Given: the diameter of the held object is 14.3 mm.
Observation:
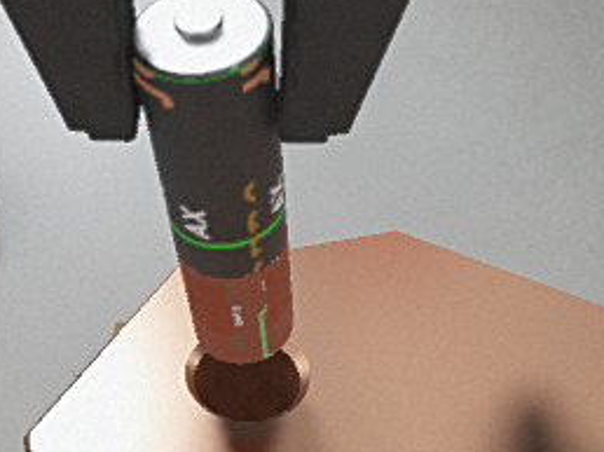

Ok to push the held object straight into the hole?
No. Swing the held object's rear end 6° to the right and 8° further from the camera, pivoting on its tip. Move the held object 0.9 mm to the right. Then push it straight in.
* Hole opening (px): x=247, y=372
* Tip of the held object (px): x=243, y=323
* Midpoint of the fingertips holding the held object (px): x=209, y=122
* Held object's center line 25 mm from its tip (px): x=226, y=203
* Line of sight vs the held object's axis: 35°
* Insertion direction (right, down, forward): [-0.02, 0.68, 0.73]
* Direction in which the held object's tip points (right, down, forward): [0.10, 0.57, 0.82]
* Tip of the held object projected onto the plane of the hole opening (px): x=241, y=369
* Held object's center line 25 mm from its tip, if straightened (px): x=250, y=183
